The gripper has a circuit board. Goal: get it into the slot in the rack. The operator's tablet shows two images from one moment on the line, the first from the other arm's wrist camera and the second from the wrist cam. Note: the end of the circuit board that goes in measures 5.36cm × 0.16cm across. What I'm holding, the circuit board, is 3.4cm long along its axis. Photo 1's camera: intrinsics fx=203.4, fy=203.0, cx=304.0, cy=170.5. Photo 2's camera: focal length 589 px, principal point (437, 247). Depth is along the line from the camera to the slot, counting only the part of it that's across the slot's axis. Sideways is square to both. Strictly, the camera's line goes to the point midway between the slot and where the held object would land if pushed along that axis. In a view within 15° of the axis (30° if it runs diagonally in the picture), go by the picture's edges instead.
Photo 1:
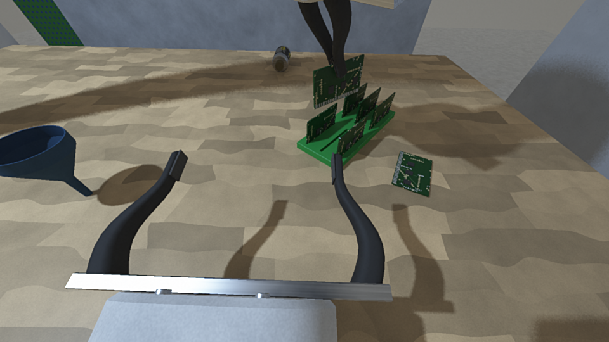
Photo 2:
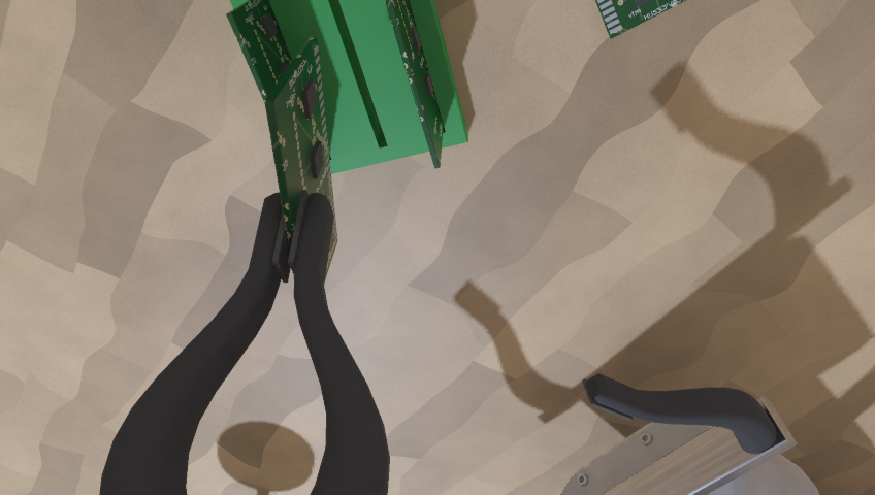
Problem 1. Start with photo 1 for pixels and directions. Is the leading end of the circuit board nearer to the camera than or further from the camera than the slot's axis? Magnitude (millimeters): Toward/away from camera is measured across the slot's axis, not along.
4.1 mm nearer
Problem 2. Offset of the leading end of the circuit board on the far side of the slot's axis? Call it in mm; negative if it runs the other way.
-4.1
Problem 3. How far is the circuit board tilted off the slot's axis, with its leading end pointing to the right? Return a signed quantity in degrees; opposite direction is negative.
3.6
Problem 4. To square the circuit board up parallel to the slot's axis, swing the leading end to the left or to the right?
Left
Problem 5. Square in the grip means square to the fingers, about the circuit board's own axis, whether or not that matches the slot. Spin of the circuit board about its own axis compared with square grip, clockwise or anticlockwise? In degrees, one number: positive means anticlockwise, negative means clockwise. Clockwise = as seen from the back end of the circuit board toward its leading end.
-1.3
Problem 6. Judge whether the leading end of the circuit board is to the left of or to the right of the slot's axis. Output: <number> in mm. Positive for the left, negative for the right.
4.0
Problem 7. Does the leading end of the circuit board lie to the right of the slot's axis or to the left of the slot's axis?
Left
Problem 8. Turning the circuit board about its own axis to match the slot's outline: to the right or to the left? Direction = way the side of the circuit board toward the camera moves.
Right
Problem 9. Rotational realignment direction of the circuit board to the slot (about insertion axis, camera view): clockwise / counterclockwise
counterclockwise
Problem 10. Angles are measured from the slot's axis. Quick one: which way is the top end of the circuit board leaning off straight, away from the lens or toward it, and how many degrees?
Toward the lens, 2.2°
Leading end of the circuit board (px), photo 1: (337, 99)
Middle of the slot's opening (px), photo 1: (334, 139)
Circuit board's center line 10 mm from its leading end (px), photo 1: (337, 89)
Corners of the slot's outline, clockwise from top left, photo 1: (319, 150), (346, 128), (348, 129), (321, 152)
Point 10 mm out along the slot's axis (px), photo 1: (336, 132)
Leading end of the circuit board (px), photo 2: (325, 150)
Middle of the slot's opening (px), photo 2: (355, 66)
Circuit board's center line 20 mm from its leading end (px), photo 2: (306, 194)
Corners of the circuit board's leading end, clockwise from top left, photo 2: (310, 40), (318, 41), (337, 238), (331, 238)
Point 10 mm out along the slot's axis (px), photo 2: (350, 76)
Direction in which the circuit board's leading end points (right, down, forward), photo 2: [0.06, -0.60, 0.80]
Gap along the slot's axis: 50.6 mm
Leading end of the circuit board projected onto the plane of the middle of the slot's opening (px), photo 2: (357, 84)
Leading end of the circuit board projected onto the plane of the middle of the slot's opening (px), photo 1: (331, 141)
